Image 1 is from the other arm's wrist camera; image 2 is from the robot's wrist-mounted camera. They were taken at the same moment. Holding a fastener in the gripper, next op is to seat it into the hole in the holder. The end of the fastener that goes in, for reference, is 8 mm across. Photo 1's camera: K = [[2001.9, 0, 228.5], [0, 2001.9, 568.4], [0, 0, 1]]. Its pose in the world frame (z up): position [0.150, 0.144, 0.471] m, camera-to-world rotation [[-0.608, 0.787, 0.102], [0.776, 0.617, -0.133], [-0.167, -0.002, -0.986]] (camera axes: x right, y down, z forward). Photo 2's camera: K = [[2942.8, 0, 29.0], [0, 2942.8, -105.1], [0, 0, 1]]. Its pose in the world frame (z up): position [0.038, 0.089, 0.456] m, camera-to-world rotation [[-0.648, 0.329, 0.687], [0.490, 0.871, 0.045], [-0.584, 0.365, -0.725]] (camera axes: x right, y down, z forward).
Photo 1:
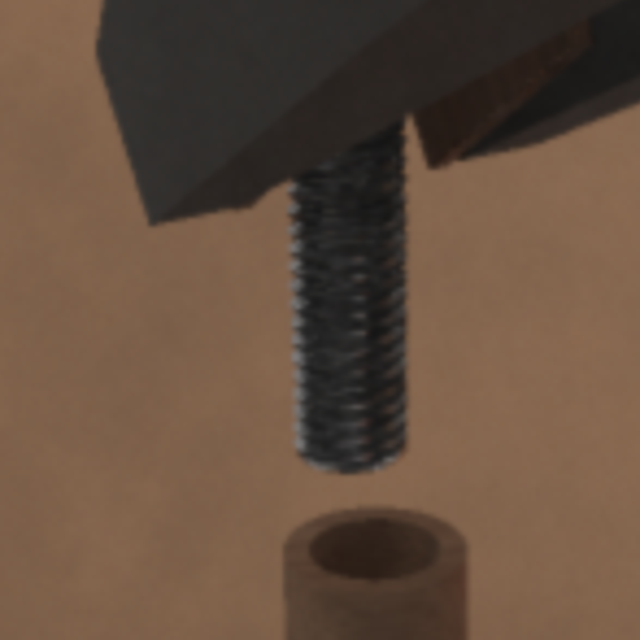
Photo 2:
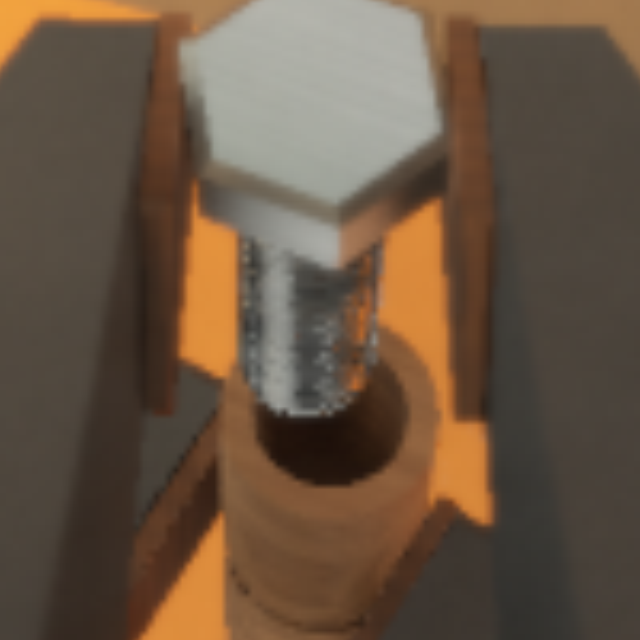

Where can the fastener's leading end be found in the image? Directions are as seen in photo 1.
[351, 451]

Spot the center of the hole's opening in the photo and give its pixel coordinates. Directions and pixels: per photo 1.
[375, 548]

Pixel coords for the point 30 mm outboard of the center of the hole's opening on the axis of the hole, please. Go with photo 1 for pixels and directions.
[370, 132]

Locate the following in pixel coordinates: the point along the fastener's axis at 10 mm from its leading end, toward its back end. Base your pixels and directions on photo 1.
[349, 314]

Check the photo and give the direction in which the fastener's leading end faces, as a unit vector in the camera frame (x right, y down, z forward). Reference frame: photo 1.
[0.04, 0.88, 0.47]

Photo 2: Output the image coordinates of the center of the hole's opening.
[329, 411]

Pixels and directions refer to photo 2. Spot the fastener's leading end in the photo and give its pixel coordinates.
[305, 355]

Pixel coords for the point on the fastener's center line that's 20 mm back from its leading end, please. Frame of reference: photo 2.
[311, 209]

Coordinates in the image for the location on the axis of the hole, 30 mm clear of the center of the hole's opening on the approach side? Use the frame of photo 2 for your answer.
[342, 199]

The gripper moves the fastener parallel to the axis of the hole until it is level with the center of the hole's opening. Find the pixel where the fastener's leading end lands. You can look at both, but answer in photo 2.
[303, 404]

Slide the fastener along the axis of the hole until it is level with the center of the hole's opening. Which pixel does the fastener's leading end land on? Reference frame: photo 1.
[353, 551]

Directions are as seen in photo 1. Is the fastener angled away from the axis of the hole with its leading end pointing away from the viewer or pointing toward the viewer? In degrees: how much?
0°
